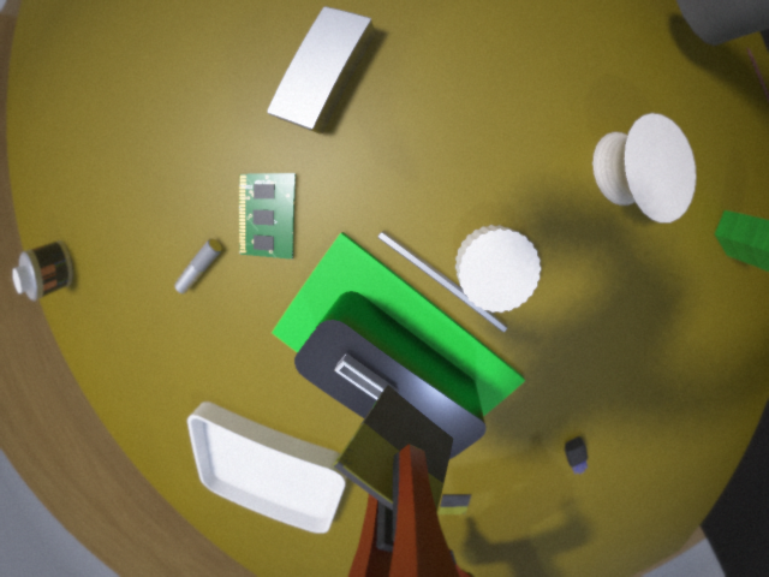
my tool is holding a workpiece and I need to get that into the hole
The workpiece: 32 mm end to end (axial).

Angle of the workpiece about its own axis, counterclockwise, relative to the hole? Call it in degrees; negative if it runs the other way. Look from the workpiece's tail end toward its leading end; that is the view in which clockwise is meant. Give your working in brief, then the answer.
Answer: Across its leading end, its midline runs from (386, 386) to (451, 439)
Matched to the hole, that would run from (386, 386) to (450, 440)
So it's rolled about 1° counterclockwise
Final answer: 1
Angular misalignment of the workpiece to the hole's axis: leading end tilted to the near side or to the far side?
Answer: far side
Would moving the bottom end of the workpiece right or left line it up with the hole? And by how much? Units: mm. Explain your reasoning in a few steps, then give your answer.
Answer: Leading end at (419, 414), hole at (366, 385)
Gap along the axis ≈ 40.6 mm
Pushed straight in, it lands at (420, 344)
Its miss has a component of 47.3 px right
Scale that way ≈ 2.49 px/mm
Offset = 47.3 / 2.49 = 19.0 mm
Final answer: 19.0 mm left
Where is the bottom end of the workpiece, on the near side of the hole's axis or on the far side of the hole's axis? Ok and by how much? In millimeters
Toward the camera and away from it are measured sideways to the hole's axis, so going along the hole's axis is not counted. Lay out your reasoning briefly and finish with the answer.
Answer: Leading end at (419, 414), hole at (366, 385)
Gap along the axis ≈ 40.6 mm
Pushed straight in, it lands at (420, 344)
Its miss has a component of 49.2 px to the near side
Scale that way ≈ 2.07 px/mm
Offset = 49.2 / 2.07 = 23.8 mm
Final answer: 23.8 mm to the near side
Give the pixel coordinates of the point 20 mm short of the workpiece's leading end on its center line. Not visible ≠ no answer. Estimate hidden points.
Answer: (400, 462)
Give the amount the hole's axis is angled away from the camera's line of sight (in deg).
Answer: 37
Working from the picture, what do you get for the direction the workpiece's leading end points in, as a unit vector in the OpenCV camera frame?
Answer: [0.30, -0.19, 0.94]
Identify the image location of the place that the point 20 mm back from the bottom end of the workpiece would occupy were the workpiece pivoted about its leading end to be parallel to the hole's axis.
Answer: (417, 471)
